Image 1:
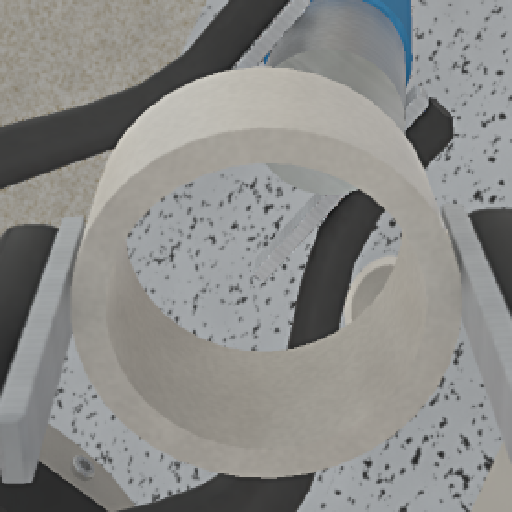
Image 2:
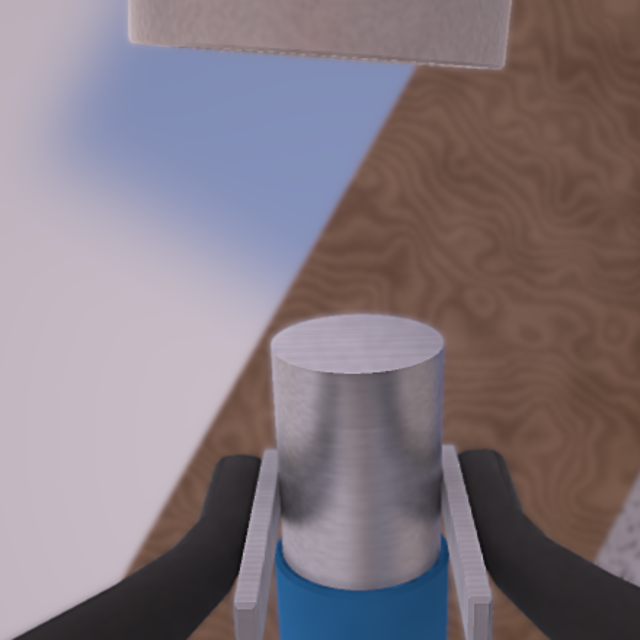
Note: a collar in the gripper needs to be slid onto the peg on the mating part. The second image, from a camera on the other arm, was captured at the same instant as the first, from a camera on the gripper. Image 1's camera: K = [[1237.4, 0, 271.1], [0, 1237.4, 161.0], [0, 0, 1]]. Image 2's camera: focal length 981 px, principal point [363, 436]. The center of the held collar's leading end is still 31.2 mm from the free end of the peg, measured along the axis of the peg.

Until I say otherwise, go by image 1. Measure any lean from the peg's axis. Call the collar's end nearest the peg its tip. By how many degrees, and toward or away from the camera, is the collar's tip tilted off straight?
2 degrees, away from the camera.

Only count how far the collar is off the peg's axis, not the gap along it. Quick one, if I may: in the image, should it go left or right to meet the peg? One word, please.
right

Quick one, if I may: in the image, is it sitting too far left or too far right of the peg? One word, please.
left

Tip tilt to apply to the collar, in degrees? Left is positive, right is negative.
-7°

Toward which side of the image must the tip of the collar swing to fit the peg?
Right

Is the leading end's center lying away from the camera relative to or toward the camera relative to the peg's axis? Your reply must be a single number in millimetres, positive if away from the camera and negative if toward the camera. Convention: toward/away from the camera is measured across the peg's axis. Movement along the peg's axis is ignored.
2.0

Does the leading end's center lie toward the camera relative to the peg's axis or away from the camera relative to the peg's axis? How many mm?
away, 2.0 mm
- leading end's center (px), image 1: [263, 229]
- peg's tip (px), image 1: [327, 123]
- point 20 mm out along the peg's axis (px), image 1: [317, 181]
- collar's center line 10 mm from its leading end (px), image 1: [265, 270]
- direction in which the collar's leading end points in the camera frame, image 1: [-0.02, -0.36, 0.93]
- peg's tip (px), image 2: [357, 341]
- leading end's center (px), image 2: [318, 57]
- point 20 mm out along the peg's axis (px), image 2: [353, 165]
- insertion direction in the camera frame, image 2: [0.02, 0.90, 0.43]
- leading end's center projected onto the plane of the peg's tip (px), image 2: [329, 354]
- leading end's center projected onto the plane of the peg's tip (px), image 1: [288, 129]
